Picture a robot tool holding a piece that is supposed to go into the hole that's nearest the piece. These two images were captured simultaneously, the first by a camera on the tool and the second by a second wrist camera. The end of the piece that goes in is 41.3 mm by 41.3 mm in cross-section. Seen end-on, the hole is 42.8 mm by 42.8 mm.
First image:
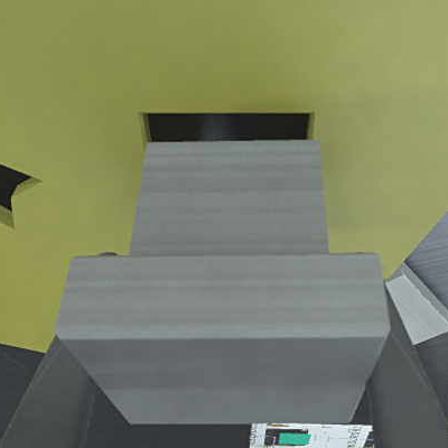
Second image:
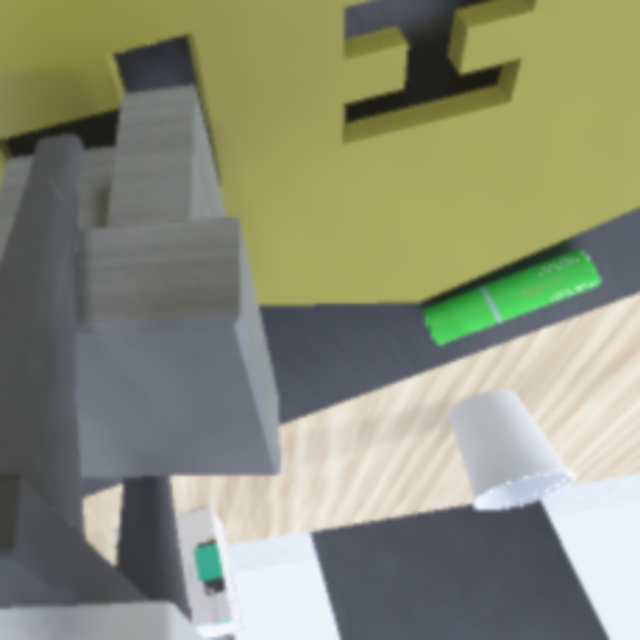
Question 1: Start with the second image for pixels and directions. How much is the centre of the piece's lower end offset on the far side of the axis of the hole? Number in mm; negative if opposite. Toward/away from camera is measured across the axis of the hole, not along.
2
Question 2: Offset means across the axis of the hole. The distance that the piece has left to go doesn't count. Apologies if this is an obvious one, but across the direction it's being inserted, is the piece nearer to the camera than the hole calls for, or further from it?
further
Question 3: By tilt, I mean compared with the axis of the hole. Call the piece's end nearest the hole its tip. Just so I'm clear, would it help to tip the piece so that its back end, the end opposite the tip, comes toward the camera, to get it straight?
Yes
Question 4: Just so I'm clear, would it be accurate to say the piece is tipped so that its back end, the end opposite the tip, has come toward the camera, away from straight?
No
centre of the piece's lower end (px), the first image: (237, 190)
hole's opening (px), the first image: (229, 181)
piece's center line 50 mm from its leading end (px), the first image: (232, 371)
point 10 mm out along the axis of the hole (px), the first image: (228, 204)
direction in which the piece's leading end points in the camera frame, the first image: [0.00, -0.81, 0.58]
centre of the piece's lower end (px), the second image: (114, 167)
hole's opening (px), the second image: (106, 143)
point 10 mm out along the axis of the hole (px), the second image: (111, 178)
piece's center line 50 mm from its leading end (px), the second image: (86, 396)
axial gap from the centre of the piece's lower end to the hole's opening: 5 mm
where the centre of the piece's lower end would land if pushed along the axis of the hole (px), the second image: (111, 150)
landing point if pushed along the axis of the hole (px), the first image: (238, 179)
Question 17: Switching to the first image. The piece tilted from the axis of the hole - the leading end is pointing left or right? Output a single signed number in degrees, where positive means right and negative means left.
-1
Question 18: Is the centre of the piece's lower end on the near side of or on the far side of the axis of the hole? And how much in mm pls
near side, 1 mm
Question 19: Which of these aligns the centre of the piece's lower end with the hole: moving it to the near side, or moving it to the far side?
far side
